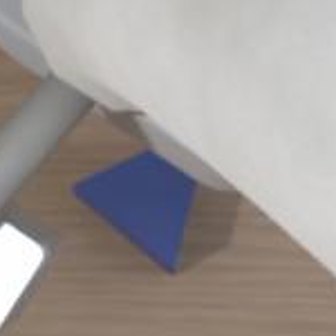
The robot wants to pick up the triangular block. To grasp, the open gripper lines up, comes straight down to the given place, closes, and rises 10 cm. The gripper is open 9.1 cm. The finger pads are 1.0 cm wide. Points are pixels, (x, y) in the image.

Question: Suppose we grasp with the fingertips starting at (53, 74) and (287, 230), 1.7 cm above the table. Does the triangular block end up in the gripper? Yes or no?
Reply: Yes
